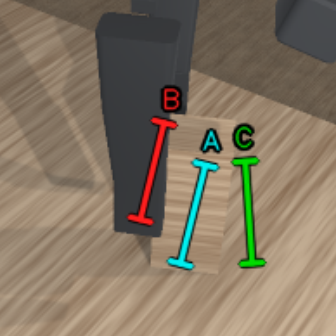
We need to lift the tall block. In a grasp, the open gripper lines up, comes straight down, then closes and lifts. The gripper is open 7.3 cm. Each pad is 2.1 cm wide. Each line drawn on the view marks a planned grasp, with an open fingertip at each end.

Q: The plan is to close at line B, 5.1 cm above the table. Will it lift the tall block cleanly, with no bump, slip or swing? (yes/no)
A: yes
